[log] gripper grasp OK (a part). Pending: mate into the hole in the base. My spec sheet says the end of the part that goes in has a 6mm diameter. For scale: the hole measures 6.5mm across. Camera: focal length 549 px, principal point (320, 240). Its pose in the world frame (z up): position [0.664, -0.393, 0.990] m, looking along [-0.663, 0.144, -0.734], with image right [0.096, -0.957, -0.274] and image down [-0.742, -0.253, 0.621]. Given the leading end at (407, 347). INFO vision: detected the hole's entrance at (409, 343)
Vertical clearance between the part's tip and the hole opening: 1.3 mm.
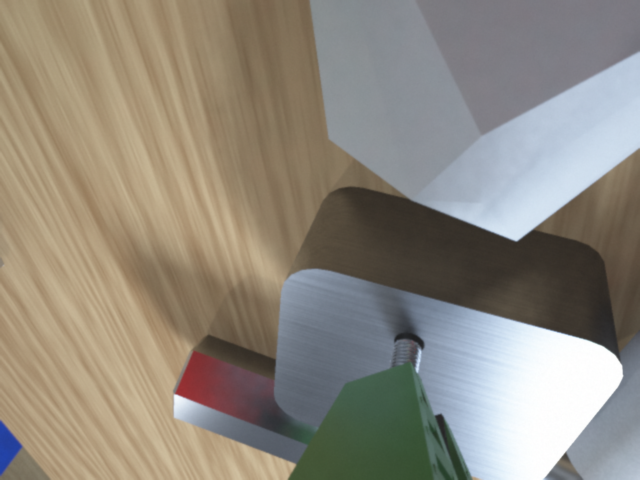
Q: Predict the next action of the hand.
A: It's lined up and straight, so guide it straight in.
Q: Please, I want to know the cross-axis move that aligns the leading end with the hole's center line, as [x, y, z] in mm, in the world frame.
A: [0.1, -0.1, 0.0]
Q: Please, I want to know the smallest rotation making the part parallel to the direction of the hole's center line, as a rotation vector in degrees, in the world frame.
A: [0, 0, 0]
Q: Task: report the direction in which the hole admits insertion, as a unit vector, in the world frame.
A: [0.00, 0.00, -1.00]
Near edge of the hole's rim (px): (411, 333)
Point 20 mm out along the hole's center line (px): (392, 425)
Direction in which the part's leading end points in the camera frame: [0.28, -0.62, 0.73]
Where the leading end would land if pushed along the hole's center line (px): (408, 343)
